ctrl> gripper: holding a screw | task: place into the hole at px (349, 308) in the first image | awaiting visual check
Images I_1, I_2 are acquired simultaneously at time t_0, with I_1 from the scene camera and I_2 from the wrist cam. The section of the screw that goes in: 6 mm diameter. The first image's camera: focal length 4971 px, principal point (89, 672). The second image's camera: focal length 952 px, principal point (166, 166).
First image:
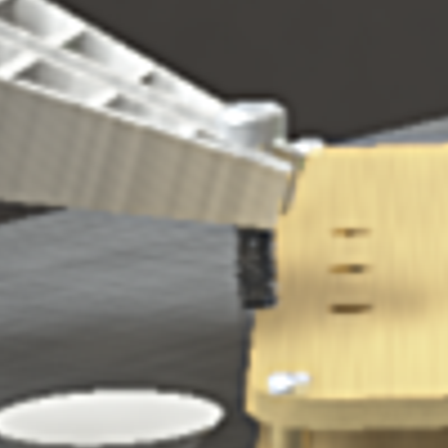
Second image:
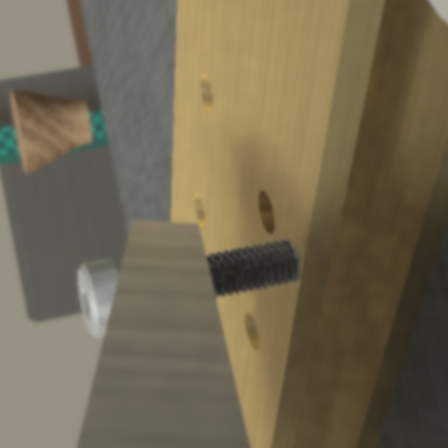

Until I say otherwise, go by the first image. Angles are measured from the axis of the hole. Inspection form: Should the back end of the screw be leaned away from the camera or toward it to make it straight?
The back end should be leaned 2° away from the camera.
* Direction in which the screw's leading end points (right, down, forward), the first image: [0.05, 0.95, 0.31]
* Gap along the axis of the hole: 1 mm

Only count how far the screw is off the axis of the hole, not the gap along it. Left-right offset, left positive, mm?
13 mm

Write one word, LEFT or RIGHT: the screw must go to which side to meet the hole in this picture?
RIGHT
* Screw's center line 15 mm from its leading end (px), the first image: (253, 200)
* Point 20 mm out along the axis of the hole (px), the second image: (131, 240)
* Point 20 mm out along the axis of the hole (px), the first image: (345, 166)

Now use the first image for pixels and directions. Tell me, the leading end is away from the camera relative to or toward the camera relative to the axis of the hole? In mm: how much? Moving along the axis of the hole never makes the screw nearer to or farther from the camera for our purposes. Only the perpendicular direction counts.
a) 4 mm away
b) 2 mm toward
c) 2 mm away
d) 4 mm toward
d
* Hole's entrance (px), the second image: (266, 212)
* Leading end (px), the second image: (292, 260)
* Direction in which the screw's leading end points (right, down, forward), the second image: [0.96, -0.16, 0.25]
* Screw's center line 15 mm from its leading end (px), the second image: (183, 281)
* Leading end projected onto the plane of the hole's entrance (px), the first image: (258, 317)

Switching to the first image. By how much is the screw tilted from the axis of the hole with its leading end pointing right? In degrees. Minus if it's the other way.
1
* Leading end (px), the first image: (258, 307)
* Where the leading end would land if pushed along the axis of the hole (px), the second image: (302, 257)
